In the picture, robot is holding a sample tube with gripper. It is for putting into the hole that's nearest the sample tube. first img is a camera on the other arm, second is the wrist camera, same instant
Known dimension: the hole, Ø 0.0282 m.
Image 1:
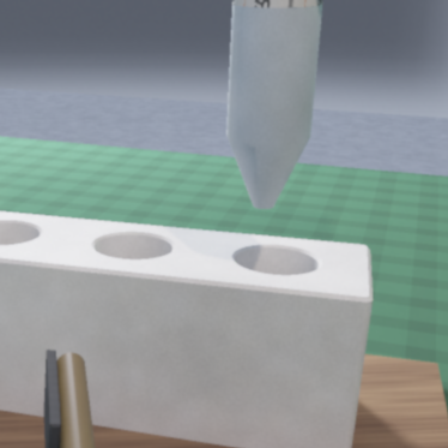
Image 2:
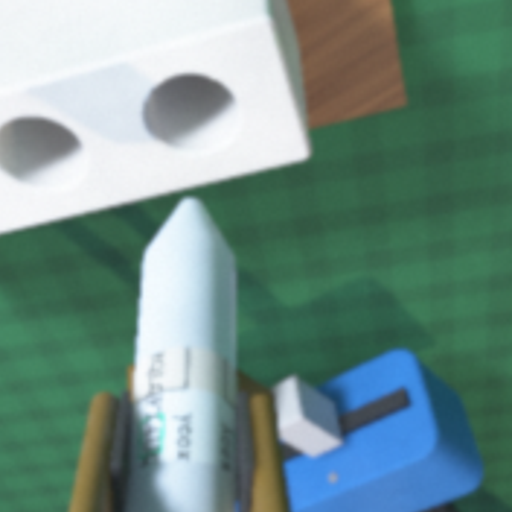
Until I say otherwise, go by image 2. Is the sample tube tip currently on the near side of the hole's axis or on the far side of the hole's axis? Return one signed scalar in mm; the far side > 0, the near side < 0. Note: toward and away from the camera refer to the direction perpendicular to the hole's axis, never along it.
+15.4
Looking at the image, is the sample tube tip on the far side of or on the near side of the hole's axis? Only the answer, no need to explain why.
far side
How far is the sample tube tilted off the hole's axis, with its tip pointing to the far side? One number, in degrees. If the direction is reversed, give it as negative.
-1
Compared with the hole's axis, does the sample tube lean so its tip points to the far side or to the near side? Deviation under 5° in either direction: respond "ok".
ok
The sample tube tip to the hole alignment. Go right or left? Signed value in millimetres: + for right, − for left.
-0.4
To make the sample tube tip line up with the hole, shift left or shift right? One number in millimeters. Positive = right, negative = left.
-0.4
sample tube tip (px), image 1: (263, 206)
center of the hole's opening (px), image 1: (276, 259)
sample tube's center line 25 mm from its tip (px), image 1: (268, 126)
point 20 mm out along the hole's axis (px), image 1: (281, 202)
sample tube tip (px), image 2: (191, 206)
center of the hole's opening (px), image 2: (192, 116)
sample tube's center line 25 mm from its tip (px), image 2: (189, 270)
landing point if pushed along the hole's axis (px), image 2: (192, 157)
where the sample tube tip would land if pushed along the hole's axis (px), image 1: (257, 272)
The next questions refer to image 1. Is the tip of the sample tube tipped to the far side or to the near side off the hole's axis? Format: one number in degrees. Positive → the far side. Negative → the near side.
+1
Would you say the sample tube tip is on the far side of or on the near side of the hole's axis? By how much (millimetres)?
14.3 mm to the near side
